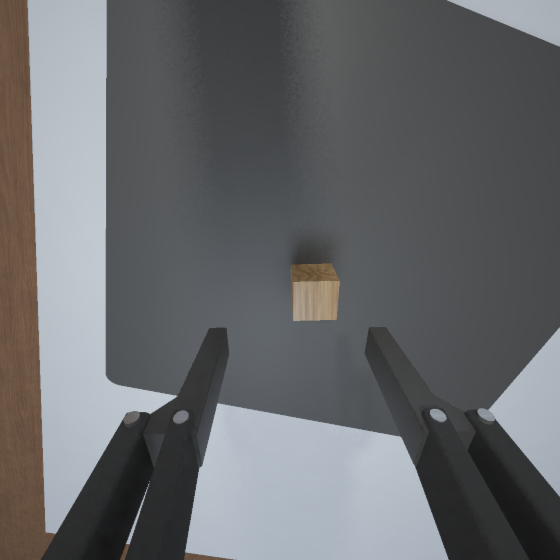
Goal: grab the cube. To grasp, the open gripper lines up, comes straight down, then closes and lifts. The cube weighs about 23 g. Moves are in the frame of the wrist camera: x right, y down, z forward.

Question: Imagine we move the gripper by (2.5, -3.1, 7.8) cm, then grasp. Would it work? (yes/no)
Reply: yes

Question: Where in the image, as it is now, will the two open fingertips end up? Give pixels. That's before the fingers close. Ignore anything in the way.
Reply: (279, 279) and (366, 279)

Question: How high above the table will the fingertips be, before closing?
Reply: 1.8 cm

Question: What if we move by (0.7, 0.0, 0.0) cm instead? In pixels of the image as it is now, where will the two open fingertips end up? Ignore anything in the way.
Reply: (241, 341) and (379, 341)

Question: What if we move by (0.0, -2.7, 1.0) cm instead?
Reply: (231, 287) and (360, 286)

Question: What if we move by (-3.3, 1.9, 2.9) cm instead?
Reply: (182, 362) and (296, 362)

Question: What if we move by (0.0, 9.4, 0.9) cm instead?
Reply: (231, 514) and (360, 513)
